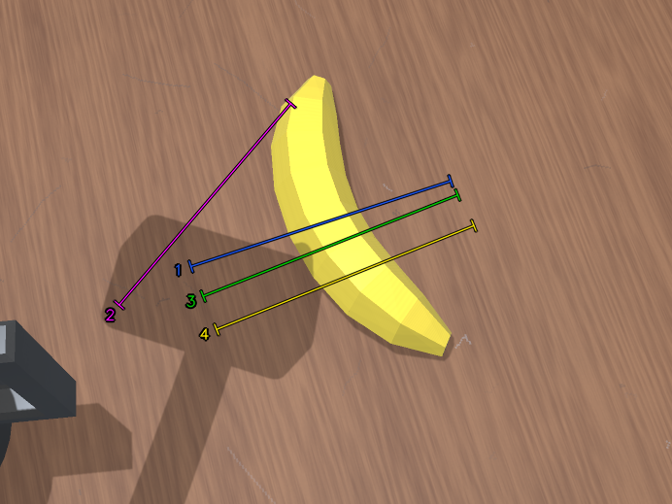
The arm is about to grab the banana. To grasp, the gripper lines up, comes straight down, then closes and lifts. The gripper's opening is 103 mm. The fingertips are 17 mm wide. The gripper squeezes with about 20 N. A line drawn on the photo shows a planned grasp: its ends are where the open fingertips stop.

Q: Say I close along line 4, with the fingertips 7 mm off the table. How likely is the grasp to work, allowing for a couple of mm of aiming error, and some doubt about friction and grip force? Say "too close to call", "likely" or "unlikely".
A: likely
